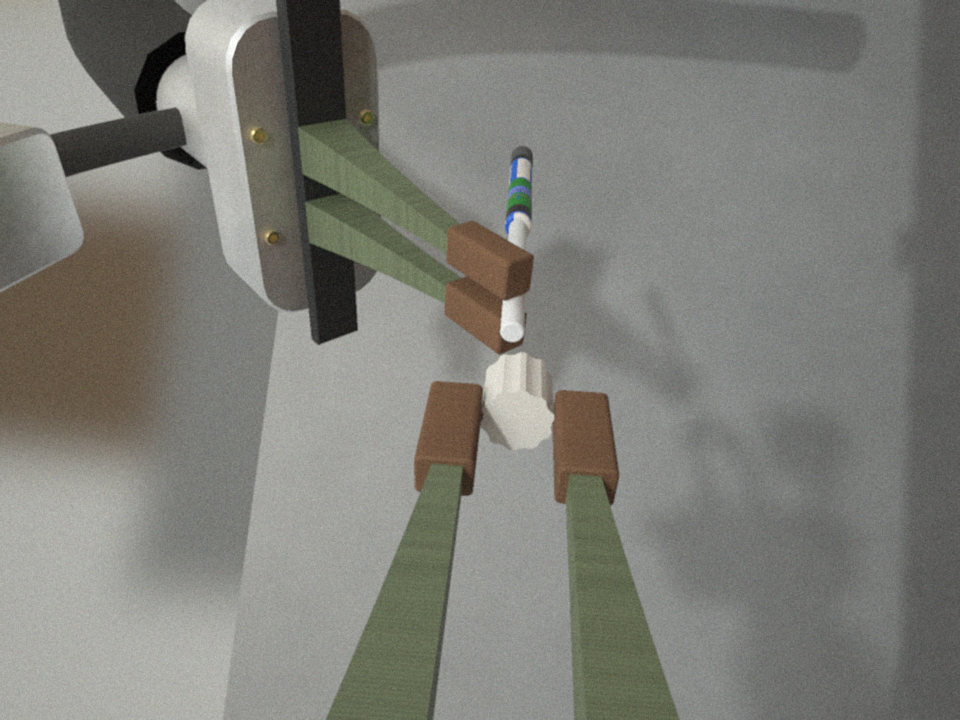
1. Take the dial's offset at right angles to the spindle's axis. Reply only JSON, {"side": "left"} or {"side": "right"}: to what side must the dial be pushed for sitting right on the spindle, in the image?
{"side": "left"}

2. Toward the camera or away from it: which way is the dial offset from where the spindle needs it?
Away

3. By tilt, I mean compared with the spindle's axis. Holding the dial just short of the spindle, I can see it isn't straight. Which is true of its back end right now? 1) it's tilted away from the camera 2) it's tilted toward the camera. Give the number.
2
